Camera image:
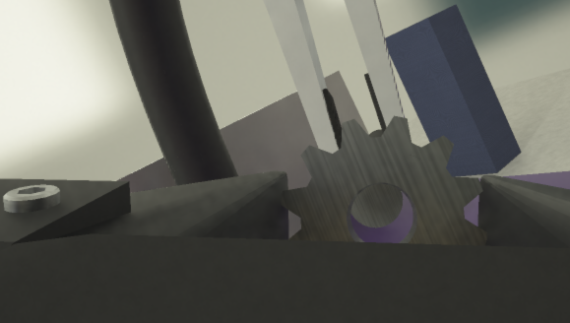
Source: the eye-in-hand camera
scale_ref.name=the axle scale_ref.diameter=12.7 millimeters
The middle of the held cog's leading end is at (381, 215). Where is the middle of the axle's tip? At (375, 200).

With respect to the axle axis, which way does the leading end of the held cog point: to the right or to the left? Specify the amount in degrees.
Left, 0.4°
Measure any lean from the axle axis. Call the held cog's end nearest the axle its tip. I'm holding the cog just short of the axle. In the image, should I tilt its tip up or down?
Up
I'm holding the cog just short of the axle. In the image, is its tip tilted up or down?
Down
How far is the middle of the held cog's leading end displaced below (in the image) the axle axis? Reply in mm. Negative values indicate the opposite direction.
+2.2
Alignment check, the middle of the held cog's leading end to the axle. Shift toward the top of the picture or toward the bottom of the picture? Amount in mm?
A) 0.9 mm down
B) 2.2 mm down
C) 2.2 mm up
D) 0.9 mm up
C
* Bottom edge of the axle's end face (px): (375, 227)
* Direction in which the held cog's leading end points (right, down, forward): [0.07, 0.15, 0.99]
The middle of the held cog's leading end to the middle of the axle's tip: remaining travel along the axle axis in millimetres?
Can't tell exactly when looking along the axis: probably 0 to 9 mm. A look from the side would settle it.
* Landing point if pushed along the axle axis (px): (382, 210)
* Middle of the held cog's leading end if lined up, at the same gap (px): (374, 205)
